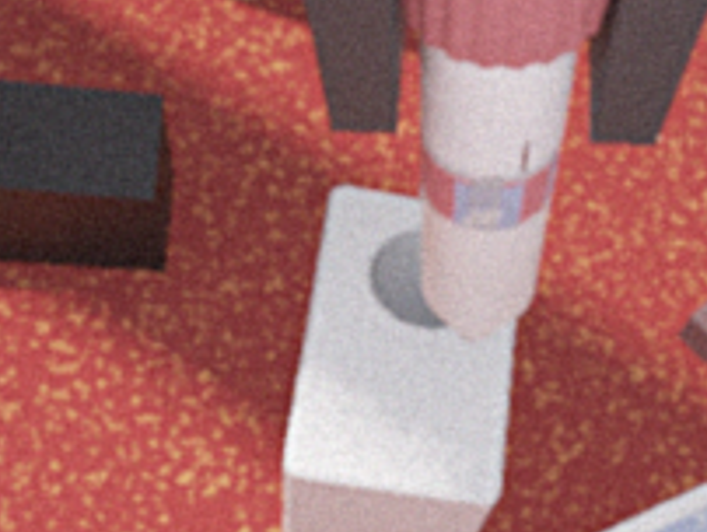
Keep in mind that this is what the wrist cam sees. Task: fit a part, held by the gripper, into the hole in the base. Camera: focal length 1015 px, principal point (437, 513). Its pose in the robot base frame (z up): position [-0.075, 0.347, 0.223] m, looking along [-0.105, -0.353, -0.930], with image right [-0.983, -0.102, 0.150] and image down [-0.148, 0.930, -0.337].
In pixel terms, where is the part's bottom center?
(473, 332)
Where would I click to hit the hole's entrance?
(427, 275)
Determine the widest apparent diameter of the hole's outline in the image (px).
115 px
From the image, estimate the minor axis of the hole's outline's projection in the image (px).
97 px
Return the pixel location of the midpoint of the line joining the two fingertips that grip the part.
(495, 74)
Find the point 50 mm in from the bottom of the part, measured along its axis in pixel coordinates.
(488, 162)
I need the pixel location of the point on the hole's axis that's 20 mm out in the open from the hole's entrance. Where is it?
(442, 215)
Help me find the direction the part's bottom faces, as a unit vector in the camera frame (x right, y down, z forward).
[-0.01, 0.35, 0.94]
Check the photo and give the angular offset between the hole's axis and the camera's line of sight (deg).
34 deg
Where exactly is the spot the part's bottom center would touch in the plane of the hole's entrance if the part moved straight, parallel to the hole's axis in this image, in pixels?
(472, 333)
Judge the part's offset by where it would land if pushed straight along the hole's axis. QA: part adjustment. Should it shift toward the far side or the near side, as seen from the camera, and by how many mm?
Far side, 9.7 mm
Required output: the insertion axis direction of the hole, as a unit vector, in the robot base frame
[0.00, 0.00, -1.00]
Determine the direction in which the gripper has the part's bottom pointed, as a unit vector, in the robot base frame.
[-0.14, 0.00, -0.99]
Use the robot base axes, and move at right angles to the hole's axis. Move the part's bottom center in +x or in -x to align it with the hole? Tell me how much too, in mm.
+x, 10.5 mm
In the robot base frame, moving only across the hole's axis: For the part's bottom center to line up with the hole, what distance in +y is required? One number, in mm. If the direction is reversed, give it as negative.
-11.5
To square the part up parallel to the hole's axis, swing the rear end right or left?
Right
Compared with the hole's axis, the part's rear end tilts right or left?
Left
